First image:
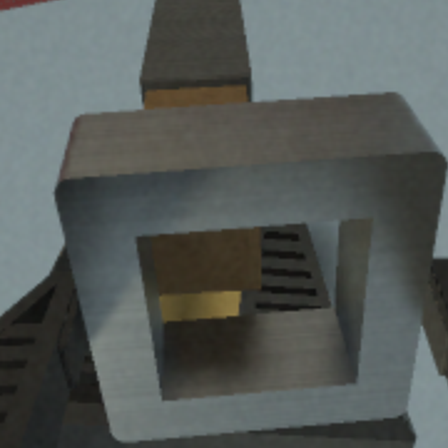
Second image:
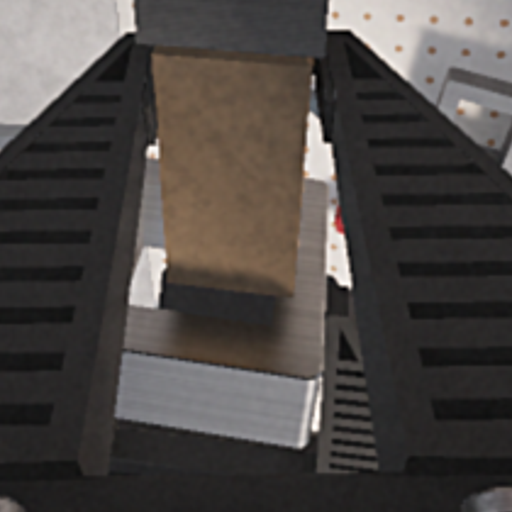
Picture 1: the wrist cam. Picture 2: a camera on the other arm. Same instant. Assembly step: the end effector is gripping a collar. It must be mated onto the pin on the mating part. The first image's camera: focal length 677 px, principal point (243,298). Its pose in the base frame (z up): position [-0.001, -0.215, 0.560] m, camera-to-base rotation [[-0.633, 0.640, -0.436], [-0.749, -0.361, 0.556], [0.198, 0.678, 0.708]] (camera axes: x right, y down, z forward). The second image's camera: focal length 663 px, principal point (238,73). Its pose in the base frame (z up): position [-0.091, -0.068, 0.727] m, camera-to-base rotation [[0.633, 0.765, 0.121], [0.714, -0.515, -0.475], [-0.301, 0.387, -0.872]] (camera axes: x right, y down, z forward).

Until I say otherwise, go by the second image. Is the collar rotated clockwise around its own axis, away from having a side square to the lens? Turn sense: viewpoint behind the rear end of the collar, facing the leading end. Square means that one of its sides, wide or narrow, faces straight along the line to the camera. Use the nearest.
No

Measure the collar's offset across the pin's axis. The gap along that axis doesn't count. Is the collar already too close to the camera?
No

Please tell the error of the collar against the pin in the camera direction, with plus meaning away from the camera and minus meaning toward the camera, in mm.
+4.5 mm

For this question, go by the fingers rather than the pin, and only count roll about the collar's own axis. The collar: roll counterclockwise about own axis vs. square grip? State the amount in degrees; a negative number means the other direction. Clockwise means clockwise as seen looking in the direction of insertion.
0

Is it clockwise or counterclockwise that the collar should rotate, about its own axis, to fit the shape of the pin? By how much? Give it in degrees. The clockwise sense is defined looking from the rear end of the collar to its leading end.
0°

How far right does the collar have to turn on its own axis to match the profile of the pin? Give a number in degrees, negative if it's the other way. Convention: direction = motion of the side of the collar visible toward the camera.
0

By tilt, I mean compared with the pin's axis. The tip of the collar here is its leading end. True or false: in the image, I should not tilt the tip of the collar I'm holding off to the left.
False

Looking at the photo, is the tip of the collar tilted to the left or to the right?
To the right.

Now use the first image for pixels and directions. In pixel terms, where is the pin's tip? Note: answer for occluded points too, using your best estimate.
(199,251)

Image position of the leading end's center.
(246,243)

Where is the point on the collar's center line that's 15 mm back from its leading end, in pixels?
(255,300)

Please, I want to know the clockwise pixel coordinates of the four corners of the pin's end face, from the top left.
(141,210), (247,204), (251,288), (154,293)

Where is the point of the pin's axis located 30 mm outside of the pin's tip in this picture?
(198,375)

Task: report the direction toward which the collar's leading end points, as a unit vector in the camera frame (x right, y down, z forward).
[-0.08, -0.62, 0.78]

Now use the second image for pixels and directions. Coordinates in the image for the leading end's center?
(199,246)

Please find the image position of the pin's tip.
(238,251)

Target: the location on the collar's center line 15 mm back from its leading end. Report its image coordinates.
(197,299)

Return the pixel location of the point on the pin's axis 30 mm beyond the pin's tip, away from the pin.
(237,355)

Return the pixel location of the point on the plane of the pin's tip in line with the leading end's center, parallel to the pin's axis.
(198,233)

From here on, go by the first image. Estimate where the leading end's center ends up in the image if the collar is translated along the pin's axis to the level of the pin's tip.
(245,232)
